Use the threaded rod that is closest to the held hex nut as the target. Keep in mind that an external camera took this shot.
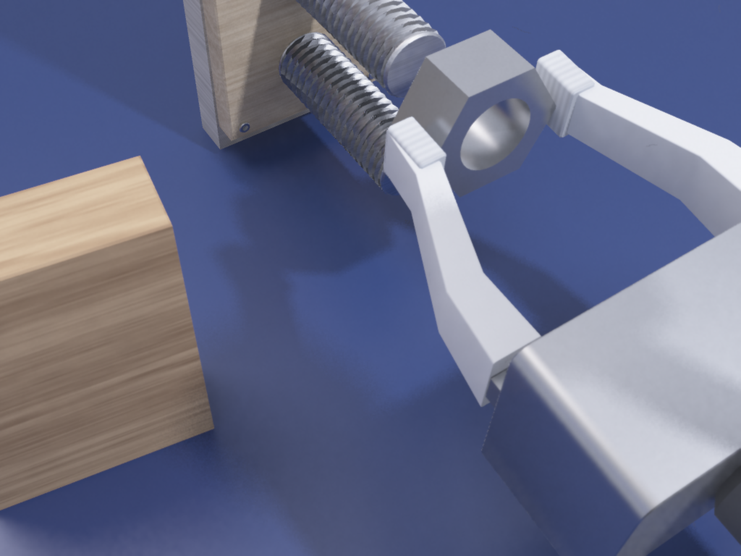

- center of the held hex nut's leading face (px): (453, 95)
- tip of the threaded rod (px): (416, 66)
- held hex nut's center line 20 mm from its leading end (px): (494, 134)
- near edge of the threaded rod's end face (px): (400, 51)
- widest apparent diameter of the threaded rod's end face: 72 px
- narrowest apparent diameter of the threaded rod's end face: 44 px
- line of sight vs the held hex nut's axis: 53°
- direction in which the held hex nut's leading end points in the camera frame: [-0.54, -0.65, 0.53]
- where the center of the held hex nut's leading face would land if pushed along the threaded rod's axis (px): (418, 62)
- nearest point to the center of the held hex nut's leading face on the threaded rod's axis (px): (451, 100)

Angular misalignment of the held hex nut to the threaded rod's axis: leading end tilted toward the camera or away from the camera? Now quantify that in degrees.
away, 1°

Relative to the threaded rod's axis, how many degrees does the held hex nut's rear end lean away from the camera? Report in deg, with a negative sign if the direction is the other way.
-1
